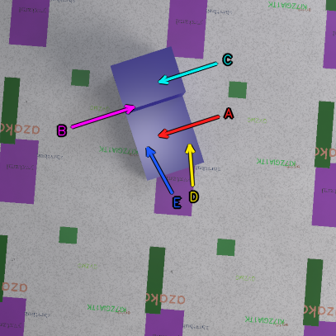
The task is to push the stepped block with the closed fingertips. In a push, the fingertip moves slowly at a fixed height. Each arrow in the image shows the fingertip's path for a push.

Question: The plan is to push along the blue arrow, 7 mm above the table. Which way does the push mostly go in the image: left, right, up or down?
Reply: up

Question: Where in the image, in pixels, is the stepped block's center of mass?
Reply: (153, 102)

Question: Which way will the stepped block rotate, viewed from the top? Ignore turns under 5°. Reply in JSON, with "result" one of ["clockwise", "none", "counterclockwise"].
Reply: {"result": "clockwise"}
